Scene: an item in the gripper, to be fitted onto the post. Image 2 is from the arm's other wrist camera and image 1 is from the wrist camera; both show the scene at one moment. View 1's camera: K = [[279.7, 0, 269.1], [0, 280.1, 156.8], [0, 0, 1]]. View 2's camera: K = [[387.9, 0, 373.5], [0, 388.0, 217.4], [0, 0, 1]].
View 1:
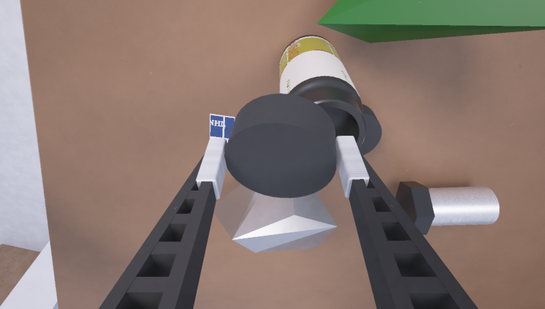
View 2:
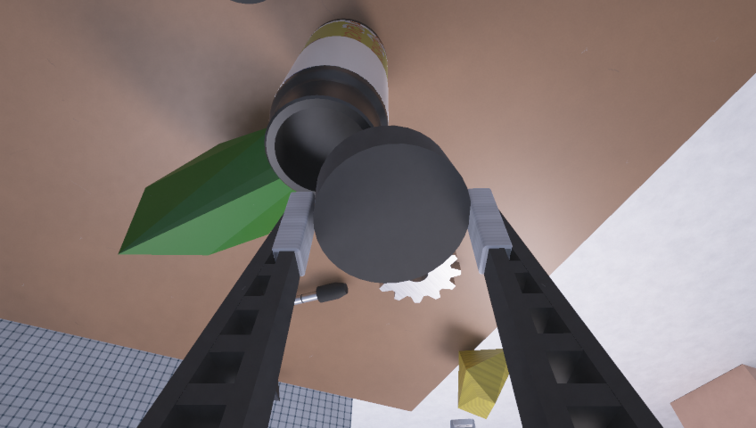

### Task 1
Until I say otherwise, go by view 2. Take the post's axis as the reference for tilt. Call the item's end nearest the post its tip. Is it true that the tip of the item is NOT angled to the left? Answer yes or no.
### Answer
no

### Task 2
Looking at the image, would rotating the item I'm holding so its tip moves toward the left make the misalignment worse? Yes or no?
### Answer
Yes

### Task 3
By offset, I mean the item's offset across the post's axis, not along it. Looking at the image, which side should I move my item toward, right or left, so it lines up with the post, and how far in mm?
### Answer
Left, 19 mm

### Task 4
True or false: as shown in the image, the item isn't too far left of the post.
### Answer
True

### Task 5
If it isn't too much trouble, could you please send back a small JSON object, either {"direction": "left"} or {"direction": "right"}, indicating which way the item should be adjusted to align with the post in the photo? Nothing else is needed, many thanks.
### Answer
{"direction": "left"}

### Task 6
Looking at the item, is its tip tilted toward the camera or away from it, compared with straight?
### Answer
away

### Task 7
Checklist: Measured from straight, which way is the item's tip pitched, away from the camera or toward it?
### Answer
The tip is pitched 10° away from the camera.

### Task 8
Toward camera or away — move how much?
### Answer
4 mm toward the camera.

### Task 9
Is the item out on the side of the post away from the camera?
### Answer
Yes
